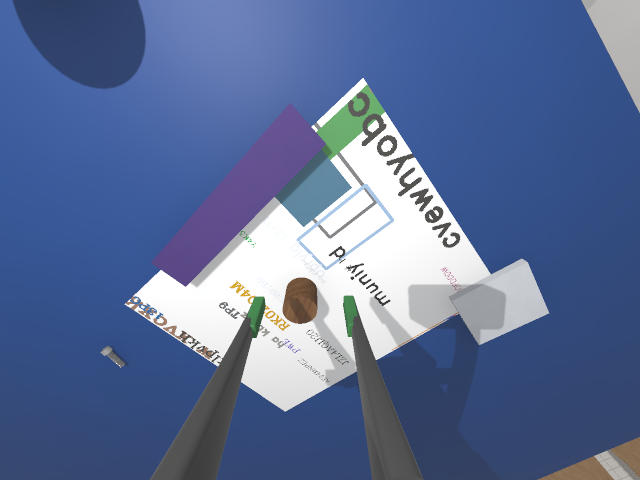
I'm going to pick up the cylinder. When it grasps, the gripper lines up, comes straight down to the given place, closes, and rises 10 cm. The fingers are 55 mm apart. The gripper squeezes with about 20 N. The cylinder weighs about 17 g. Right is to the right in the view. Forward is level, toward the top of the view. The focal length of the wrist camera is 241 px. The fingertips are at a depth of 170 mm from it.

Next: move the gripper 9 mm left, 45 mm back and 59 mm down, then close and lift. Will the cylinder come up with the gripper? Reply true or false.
true

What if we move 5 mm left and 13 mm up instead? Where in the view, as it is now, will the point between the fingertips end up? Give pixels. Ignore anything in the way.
(296, 314)

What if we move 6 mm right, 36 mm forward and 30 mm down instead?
(313, 237)
